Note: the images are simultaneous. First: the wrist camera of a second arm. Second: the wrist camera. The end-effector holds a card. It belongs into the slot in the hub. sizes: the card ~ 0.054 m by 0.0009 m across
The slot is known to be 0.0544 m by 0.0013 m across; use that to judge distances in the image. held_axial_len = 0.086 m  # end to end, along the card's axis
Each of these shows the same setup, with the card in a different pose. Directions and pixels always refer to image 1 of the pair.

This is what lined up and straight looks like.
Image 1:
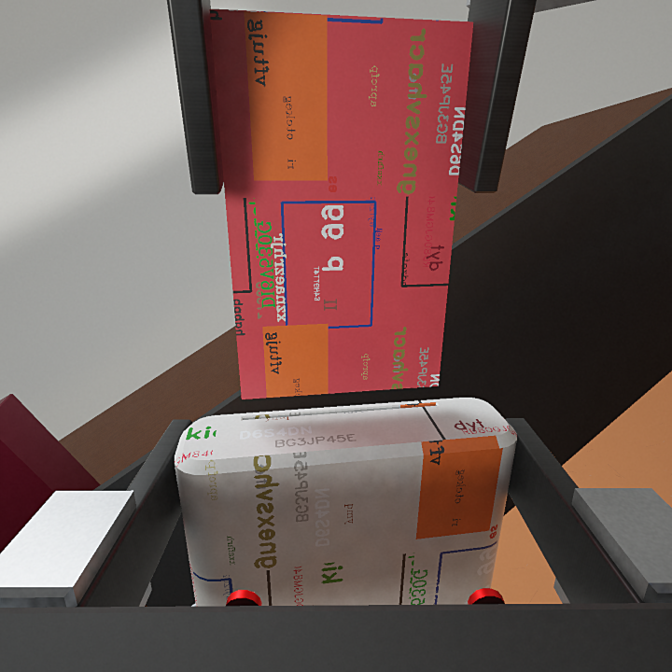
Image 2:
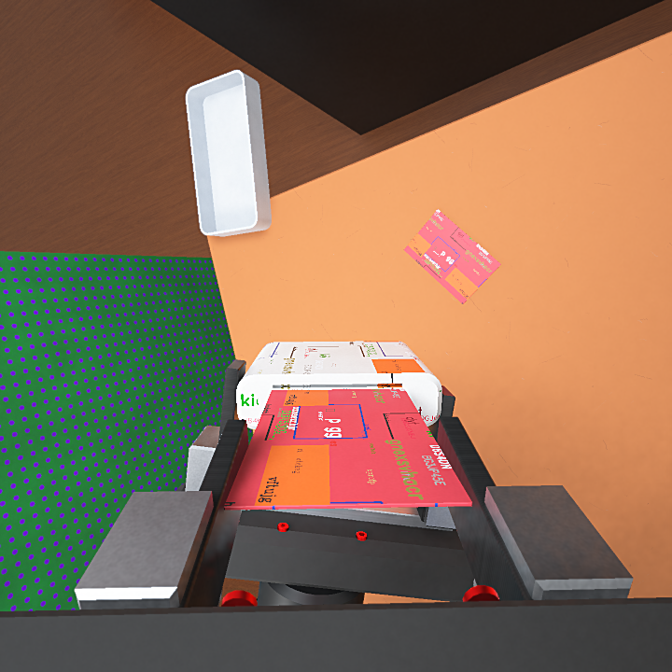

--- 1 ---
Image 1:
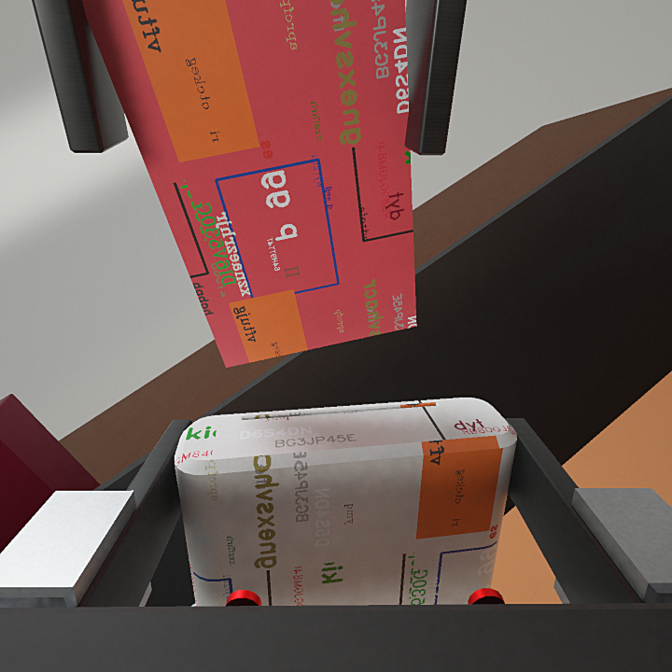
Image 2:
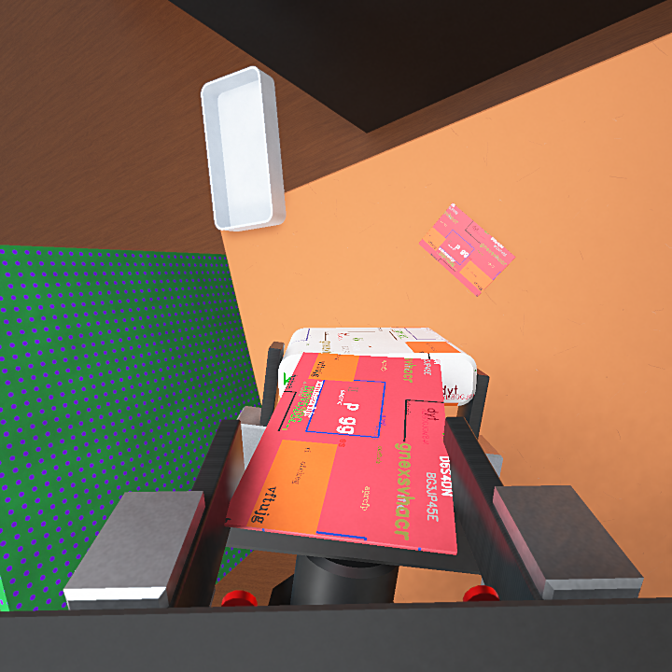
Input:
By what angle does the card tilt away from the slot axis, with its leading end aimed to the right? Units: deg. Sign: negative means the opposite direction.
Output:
+8

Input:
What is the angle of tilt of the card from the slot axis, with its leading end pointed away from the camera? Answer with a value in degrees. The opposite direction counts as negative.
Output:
+17

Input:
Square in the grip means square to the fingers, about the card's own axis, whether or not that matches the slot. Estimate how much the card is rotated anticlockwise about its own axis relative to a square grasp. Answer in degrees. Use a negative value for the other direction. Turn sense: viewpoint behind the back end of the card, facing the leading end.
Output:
+2

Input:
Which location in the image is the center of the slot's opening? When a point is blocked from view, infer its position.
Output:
(342, 410)

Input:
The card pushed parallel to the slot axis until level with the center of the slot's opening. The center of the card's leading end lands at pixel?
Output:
(322, 398)

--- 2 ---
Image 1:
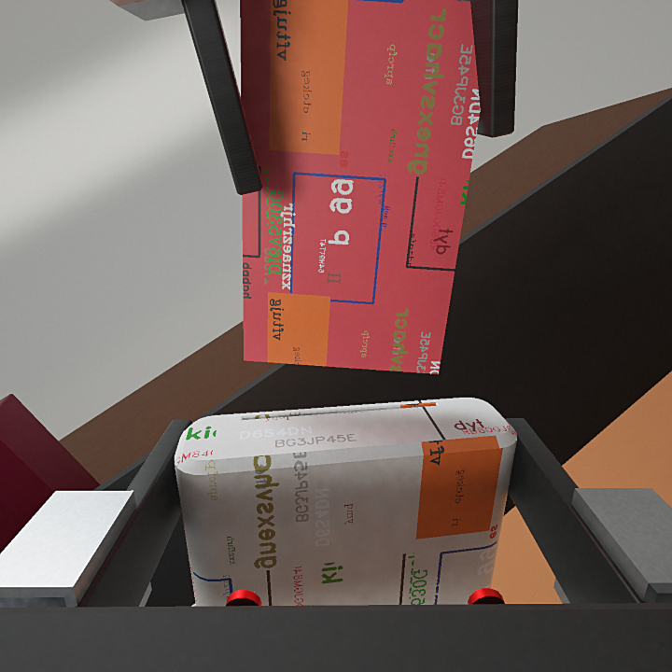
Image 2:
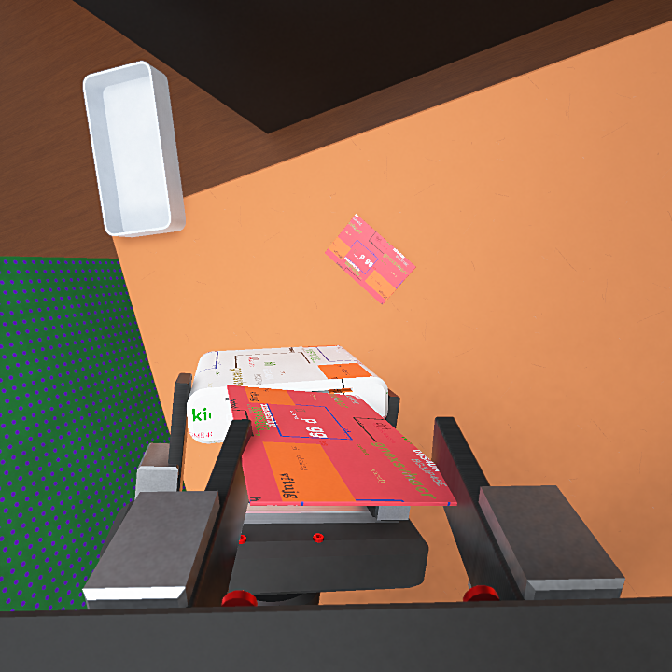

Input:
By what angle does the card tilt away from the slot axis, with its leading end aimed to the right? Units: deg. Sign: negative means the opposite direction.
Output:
-3

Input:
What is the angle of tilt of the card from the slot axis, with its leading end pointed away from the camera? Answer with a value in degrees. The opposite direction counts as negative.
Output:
-1

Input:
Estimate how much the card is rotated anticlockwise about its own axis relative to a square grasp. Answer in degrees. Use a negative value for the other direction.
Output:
-10

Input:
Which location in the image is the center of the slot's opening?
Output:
(342, 410)

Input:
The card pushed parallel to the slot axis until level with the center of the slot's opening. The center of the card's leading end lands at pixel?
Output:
(340, 402)

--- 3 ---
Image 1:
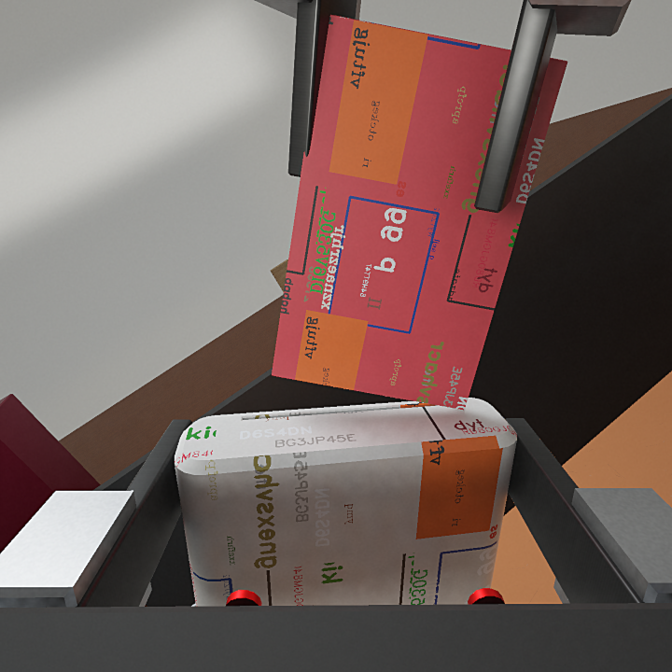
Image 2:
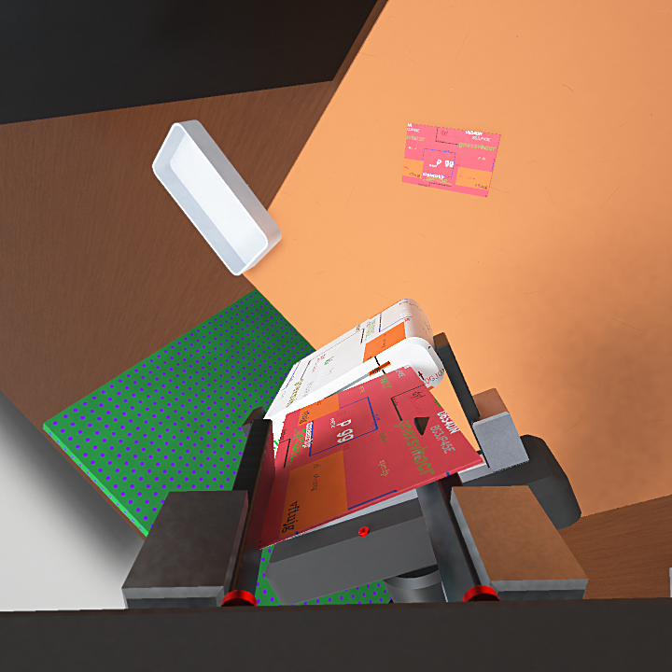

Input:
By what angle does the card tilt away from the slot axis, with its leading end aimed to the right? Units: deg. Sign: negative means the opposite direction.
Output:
-10

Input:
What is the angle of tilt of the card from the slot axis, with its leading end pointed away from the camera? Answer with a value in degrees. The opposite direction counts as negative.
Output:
-4

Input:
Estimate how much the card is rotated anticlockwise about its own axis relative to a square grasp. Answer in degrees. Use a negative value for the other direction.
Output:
+22

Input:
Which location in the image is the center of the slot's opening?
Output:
(342, 410)

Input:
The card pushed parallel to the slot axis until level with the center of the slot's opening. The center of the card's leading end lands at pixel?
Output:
(367, 408)

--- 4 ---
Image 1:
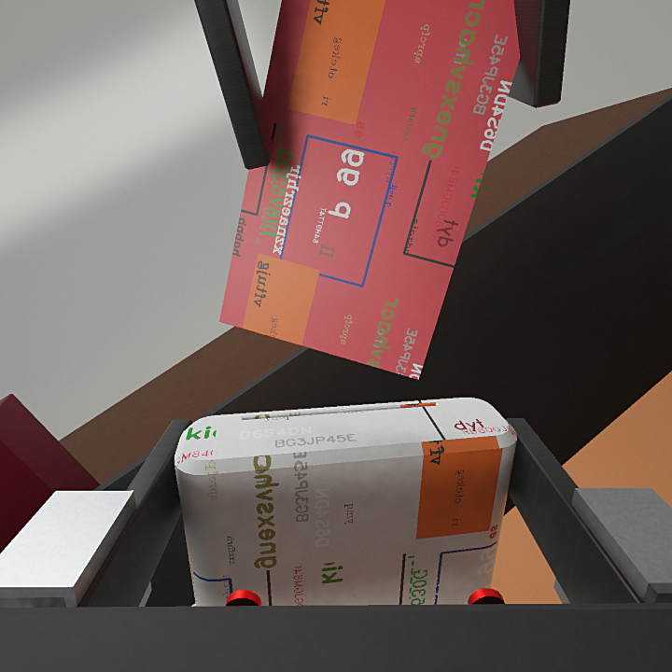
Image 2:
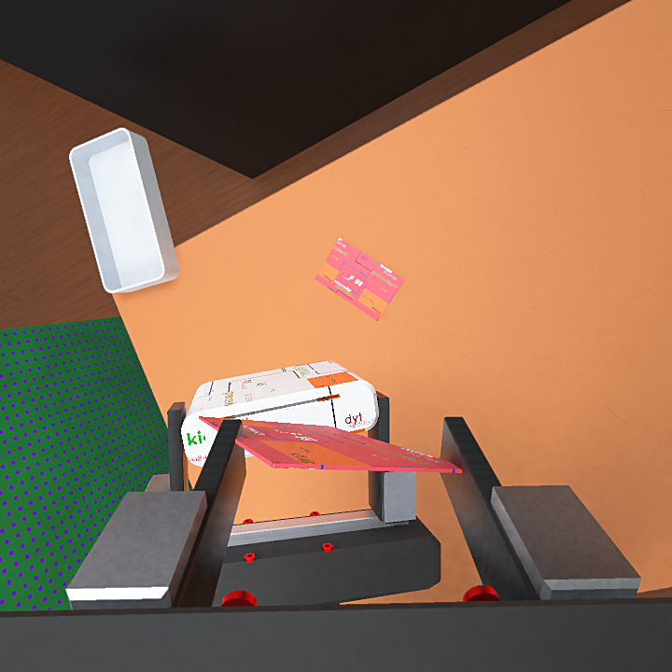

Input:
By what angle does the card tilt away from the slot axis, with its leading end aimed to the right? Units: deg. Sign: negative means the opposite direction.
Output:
-14

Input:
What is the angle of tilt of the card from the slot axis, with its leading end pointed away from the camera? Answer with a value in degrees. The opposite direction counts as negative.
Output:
-7

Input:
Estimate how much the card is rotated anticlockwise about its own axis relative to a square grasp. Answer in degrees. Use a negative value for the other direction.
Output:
-8

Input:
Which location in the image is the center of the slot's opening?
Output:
(342, 410)

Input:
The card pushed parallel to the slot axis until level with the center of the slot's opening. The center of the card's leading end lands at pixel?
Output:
(317, 413)

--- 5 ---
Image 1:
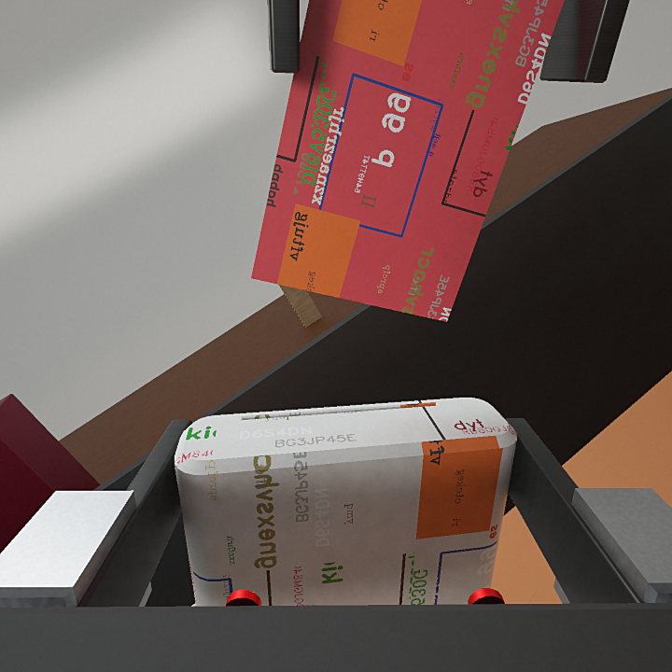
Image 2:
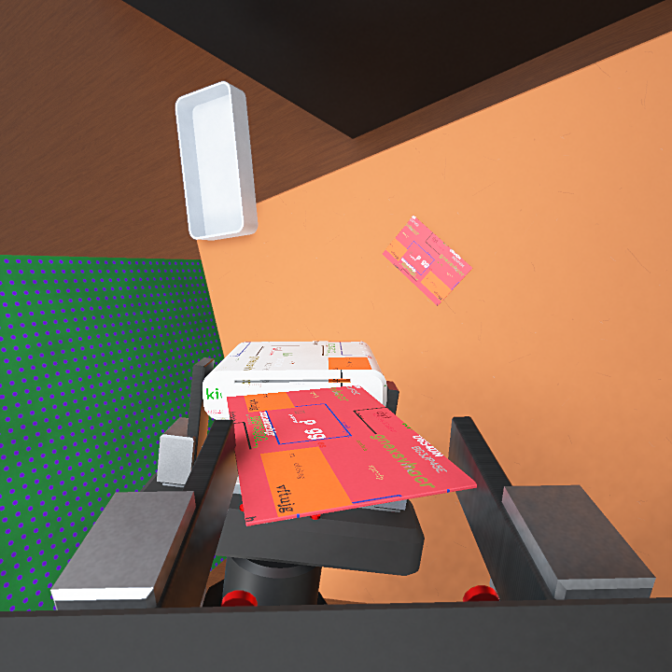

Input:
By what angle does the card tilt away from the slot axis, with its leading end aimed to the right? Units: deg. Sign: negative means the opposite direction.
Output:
-15

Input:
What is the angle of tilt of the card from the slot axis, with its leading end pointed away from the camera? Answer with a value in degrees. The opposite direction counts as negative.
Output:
-3

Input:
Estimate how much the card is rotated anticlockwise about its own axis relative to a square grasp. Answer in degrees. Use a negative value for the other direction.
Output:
0

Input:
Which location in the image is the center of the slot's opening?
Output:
(342, 410)

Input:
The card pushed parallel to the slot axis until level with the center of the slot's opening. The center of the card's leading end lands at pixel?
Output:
(351, 402)
